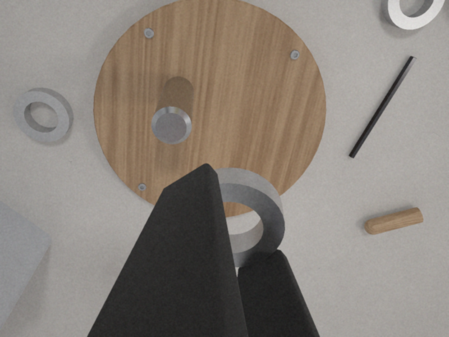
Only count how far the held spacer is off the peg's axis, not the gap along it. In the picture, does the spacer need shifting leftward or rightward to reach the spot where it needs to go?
It needs shifting leftward.
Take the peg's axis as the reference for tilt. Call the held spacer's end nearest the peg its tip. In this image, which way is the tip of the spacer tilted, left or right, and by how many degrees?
Right, 7 degrees
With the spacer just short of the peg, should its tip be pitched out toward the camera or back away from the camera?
Back away from the camera
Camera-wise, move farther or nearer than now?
Nearer
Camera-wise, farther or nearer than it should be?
Farther
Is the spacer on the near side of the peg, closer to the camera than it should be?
No
